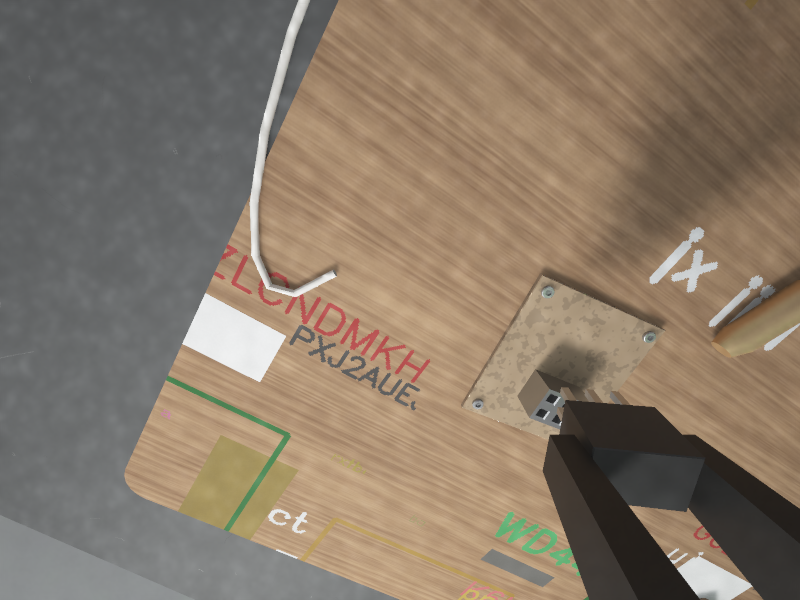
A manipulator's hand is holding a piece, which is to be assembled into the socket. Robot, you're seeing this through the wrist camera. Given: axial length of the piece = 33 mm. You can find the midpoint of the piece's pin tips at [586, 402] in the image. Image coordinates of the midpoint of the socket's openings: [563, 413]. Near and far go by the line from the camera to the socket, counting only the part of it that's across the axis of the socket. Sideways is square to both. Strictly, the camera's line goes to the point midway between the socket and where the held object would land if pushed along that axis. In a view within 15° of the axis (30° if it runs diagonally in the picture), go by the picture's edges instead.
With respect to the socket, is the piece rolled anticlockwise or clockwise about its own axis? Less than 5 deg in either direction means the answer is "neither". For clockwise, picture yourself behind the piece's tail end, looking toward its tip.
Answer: Anticlockwise
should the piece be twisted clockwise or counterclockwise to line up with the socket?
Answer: clockwise
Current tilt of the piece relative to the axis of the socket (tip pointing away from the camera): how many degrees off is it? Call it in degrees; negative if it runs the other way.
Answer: +7
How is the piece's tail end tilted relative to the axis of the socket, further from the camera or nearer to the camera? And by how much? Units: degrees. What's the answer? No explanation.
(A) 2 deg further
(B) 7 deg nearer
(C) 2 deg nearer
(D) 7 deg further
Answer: B
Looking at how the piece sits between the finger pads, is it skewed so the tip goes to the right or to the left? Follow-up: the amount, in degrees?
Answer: Right, 8 deg
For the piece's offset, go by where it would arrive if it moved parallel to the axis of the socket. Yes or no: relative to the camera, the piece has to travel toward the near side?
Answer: No
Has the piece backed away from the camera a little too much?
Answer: No
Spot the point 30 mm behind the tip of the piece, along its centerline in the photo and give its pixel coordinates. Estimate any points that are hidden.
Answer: [634, 471]
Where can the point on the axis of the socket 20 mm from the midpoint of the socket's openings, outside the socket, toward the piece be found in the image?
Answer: [589, 449]
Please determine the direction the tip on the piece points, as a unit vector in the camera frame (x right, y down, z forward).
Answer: [0.14, -0.29, 0.95]
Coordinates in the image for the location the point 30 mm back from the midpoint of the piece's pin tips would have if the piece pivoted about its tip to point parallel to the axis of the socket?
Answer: [649, 476]
